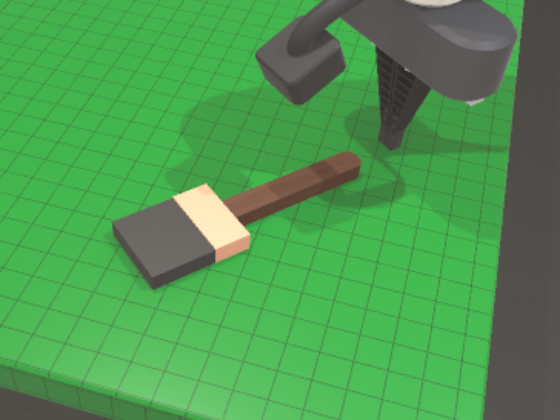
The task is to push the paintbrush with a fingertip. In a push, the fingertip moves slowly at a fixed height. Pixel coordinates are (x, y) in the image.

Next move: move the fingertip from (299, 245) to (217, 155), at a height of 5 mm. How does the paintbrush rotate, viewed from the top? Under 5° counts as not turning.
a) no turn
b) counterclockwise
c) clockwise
b
